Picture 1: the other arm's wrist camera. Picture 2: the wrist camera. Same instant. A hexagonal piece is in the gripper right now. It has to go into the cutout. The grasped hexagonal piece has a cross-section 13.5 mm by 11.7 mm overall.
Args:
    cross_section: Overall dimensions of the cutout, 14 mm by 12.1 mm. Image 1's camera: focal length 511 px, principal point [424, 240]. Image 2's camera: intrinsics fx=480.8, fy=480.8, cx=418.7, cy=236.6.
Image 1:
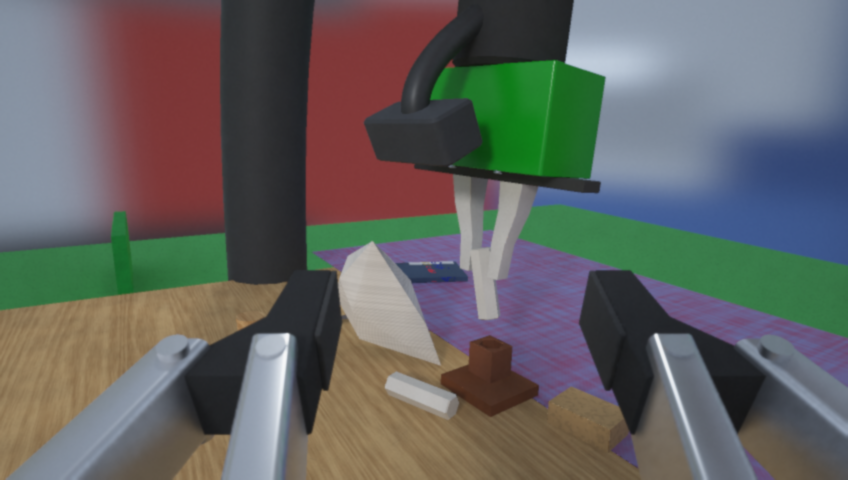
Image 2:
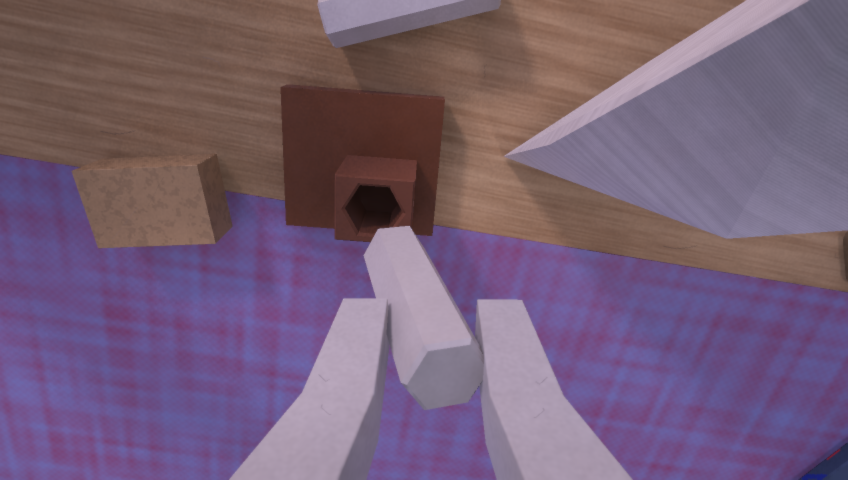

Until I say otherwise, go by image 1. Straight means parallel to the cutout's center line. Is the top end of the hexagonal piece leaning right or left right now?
Left
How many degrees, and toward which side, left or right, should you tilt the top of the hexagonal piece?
10 degrees, right
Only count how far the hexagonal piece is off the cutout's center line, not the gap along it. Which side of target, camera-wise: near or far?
Far.
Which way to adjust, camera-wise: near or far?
Near.
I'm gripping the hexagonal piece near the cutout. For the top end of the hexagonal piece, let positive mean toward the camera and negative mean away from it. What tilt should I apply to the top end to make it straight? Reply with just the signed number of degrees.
10
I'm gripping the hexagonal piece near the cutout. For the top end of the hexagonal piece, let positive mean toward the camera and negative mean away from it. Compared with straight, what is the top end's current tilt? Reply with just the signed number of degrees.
-10
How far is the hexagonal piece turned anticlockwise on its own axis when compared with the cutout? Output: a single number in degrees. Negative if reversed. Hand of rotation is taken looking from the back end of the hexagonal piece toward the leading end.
5
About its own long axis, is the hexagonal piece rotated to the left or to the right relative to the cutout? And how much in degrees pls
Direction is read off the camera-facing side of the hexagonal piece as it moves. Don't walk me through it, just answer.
5° right
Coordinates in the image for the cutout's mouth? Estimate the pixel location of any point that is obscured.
[490, 343]
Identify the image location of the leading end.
[489, 318]
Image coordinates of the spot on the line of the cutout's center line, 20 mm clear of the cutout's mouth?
[492, 311]
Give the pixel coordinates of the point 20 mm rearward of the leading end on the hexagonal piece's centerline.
[485, 284]
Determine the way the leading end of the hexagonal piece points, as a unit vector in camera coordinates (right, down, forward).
[0.13, 0.99, 0.03]
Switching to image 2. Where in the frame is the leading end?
[394, 250]
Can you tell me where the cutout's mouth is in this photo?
[373, 211]
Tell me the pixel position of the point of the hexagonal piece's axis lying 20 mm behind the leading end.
[414, 298]
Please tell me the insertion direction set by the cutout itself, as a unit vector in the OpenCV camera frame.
[0.02, -0.40, 0.92]
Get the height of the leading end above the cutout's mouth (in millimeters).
13
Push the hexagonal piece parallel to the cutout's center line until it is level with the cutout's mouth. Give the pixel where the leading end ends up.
[397, 228]
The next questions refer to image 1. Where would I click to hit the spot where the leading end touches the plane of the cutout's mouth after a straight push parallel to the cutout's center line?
[488, 338]
